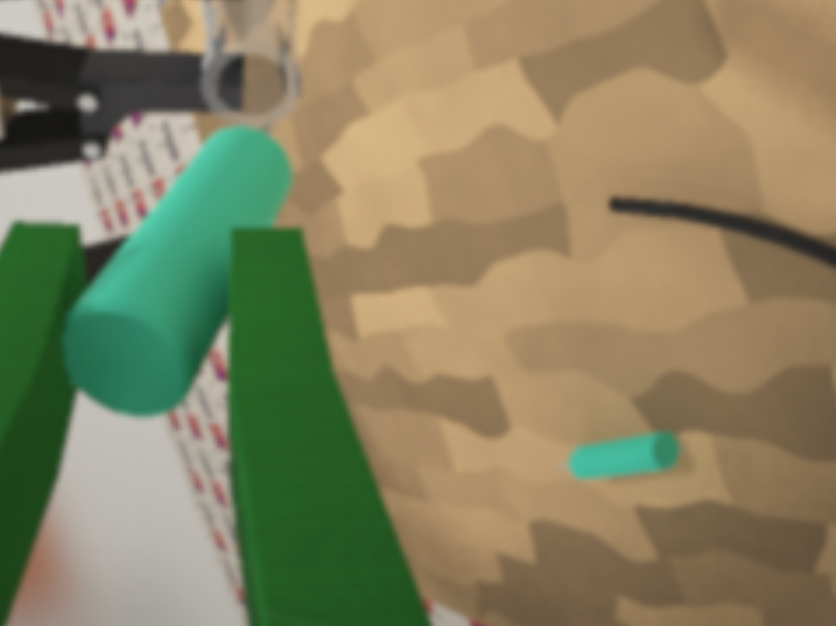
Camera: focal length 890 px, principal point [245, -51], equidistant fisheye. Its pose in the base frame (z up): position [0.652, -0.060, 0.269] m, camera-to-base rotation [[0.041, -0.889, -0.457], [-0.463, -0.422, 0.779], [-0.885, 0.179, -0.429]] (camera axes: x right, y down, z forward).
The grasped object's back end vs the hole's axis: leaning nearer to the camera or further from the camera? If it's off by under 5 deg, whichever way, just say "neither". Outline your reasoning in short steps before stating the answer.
Tip at [271, 126]
50 mm back along its center line: [205, 233]
If it were straight, that would be at [280, 287]
The difference has a component of 47.1 px nearer to the camera
At about 4.6 px/mm, that's 47.1 / 4.6 = 10.2 mm
Its back end leans asin(10.2 / 50) = 12° that way, so its tip points further from the camera
Answer: nearer
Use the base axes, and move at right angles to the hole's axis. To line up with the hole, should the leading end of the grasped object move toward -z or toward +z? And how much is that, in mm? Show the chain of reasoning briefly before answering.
Move to the right ≈ -4.1 mm, along [0.08, -0.46, -0.89]
Move further from the camera ≈ 0.1 mm, along [-0.99, -0.13, -0.02]
z: -4.1 × -0.89 + 0.1 × -0.02 = 3.6 mm
Answer: 3.6 mm +z
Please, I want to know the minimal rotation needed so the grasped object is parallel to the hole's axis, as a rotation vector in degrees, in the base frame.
[14, -4, -10]
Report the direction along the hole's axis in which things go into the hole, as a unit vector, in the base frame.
[-0.11, 0.88, -0.46]
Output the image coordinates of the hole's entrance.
[251, 85]
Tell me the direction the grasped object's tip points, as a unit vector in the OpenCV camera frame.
[0.24, -0.16, 0.96]
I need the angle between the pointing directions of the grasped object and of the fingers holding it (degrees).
15
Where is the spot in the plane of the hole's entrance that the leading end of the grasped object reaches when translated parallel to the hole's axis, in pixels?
[269, 84]
